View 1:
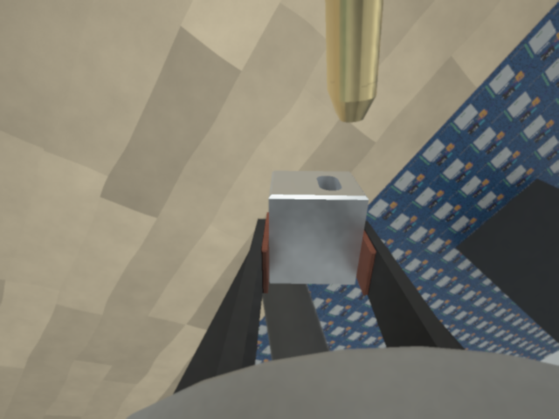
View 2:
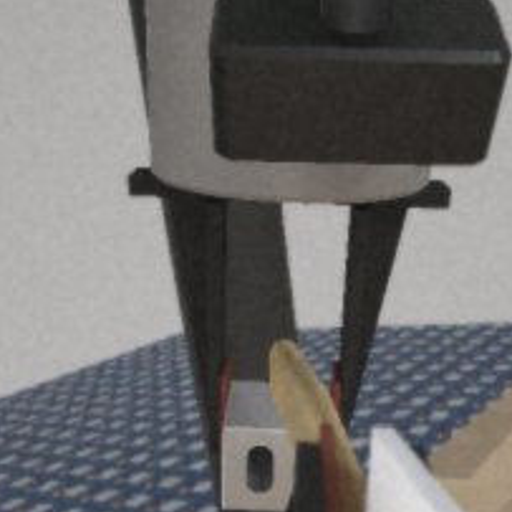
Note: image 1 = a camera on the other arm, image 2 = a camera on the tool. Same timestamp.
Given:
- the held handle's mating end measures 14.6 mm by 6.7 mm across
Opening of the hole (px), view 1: x=328, y=182
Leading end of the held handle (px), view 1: x=349, y=115
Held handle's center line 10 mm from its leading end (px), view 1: x=350, y=51
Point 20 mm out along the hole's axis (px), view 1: x=334, y=127
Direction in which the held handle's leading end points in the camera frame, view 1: [0.12, 0.82, 0.56]
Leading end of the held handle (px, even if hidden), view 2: x=281, y=366
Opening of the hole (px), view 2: x=259, y=469
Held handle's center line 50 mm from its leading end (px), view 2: x=313, y=427
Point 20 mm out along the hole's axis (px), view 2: x=257, y=504
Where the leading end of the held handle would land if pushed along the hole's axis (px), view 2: x=283, y=328
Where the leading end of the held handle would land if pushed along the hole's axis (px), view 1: x=333, y=249
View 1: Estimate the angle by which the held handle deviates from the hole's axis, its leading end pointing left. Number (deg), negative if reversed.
-6
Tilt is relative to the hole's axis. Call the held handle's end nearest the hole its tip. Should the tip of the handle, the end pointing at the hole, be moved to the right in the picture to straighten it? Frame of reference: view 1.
No
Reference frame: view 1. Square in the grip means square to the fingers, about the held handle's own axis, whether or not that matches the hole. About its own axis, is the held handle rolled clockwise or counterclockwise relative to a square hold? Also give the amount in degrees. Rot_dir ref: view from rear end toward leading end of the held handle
Counterclockwise, 1°
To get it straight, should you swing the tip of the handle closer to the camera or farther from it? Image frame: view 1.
closer
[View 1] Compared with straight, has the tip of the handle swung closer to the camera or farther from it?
farther
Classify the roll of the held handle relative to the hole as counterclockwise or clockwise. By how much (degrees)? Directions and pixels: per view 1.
0°
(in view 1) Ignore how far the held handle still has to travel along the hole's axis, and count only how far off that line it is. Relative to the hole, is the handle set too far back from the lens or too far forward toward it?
Too far forward toward the lens, 45 mm.
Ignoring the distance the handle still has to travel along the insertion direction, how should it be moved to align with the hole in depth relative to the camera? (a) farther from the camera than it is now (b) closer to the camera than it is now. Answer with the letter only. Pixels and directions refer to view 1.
a
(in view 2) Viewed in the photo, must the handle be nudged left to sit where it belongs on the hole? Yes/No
Yes
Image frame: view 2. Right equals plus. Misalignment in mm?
4 mm
